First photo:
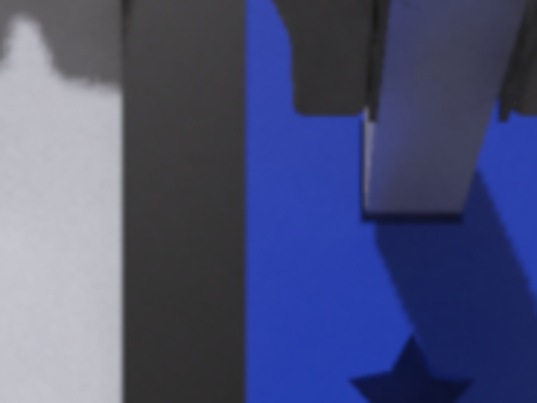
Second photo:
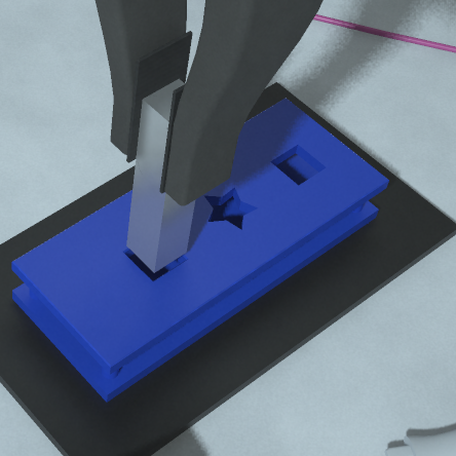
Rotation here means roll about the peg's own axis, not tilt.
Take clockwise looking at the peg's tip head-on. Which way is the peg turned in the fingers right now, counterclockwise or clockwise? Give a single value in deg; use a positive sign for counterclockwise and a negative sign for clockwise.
0
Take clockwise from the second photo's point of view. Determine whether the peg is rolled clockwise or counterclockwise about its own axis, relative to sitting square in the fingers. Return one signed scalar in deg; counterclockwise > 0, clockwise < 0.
0
